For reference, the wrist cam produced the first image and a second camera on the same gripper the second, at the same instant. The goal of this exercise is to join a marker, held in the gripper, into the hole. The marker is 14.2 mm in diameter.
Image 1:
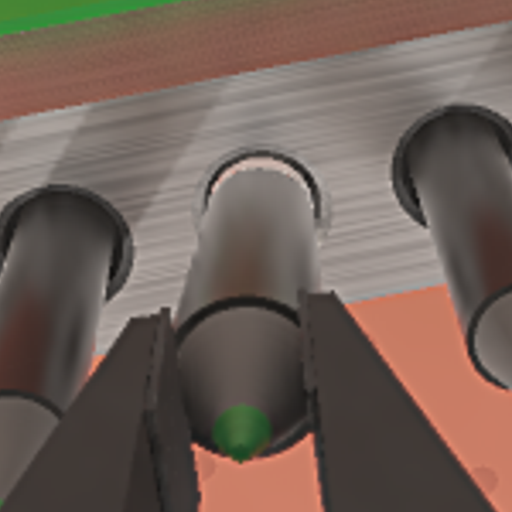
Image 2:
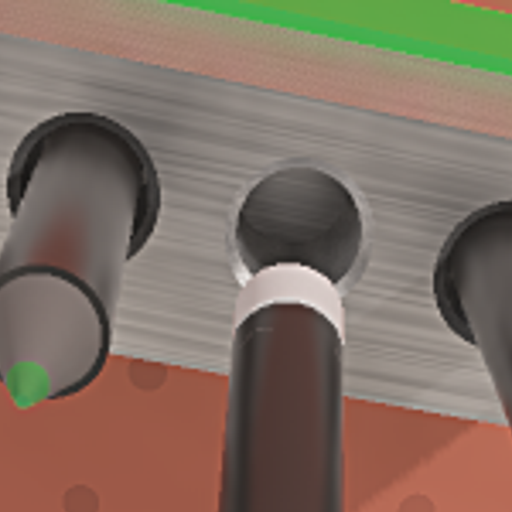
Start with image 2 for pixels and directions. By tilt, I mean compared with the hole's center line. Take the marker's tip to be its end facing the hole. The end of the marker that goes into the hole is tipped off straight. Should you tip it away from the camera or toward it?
away
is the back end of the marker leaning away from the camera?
yes
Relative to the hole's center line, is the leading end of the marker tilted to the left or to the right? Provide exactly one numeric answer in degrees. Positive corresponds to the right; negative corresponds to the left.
4
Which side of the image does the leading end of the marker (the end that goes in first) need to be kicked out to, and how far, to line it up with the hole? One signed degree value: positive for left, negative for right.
4°
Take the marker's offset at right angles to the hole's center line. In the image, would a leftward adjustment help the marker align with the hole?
No
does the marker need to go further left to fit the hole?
no
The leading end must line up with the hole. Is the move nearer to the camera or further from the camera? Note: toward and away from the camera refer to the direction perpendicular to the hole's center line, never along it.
Nearer
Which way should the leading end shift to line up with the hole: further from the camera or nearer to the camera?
Nearer
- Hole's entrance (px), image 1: (262, 210)
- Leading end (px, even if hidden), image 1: (261, 208)
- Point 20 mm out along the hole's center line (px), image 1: (265, 263)
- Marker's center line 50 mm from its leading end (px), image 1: (254, 286)
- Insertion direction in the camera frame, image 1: [-0.14, -0.39, 0.91]
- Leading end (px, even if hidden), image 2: (288, 311)
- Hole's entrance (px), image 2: (299, 236)
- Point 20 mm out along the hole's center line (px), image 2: (305, 280)
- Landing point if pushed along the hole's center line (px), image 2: (285, 278)
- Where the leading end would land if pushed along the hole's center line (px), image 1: (259, 172)
